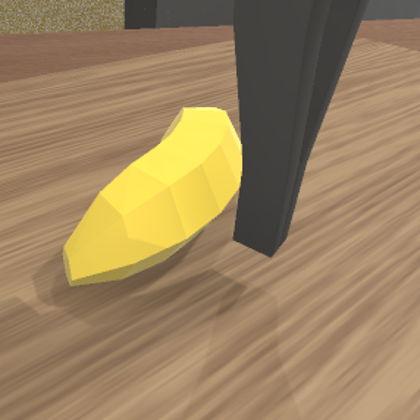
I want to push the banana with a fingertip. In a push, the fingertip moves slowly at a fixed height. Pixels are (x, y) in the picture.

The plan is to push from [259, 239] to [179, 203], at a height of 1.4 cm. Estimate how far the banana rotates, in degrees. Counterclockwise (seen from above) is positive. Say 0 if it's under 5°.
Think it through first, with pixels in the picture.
In the picture, it goes mostly left.
The center of mass is at [180, 175].
The push's line passes below the center of mass.
Pushing left, below the center of mass, turns it clockwise.
Answer: -15
